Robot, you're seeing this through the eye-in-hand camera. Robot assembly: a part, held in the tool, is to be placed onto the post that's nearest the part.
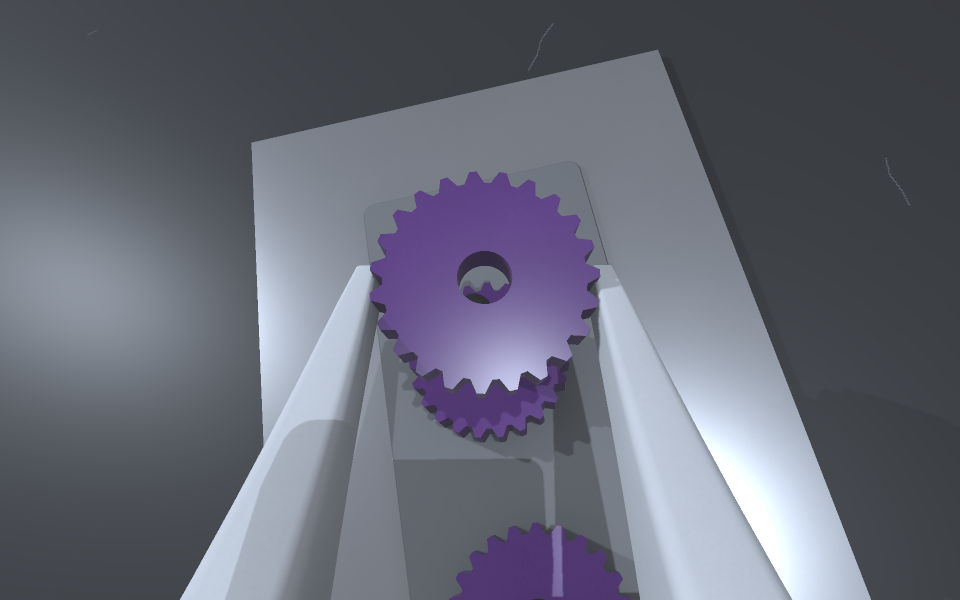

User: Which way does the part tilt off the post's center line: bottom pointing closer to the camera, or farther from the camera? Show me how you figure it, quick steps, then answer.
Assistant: If it were straight, the part would be seen about 23° from end-on
It's seen about 15° from end-on
Its back end leans 23 - 15 = 8° closer to the camera, so its bottom points farther from the camera
=> farther
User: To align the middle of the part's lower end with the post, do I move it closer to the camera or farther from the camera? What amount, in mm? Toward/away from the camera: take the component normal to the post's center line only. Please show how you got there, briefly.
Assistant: Bottom at [484, 290], post at [470, 310]
Gap along the axis ≈ 8.5 mm
Pushed straight on, it lands at [488, 302]
Its miss has a component of 1.9 px farther from the camera
Scale that way ≈ 3.5 px/mm
Offset = 1.9 / 3.5 = 0.5 mm
=> closer, 0.5 mm
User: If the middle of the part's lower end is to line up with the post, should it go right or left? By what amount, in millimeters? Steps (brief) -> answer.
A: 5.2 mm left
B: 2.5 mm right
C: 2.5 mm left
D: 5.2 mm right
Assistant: Bottom at [484, 290], post at [470, 310]
Gap along the axis ≈ 8.5 mm
Pushed straight on, it lands at [488, 302]
Its miss has a component of 19.5 px right
Scale that way ≈ 3.77 px/mm
Offset = 19.5 / 3.77 = 5.2 mm
=> A
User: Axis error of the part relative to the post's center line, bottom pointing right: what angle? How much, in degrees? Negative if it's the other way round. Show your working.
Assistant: Bottom at [484, 290]
10 mm back along its center line: [484, 279]
If it were straight, that would be at [480, 274]
The difference has a component of 2.8 px right
At about 4.23 px/mm, that's 2.8 / 4.23 = 0.7 mm
Its back end leans asin(0.7 / 10) = 4° that way, so its bottom points left
=> -4
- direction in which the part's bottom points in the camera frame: [0.01, 0.24, 0.97]
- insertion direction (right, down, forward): [0.12, 0.36, 0.93]
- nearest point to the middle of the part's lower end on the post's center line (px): [465, 298]
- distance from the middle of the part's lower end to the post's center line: 5.2 mm
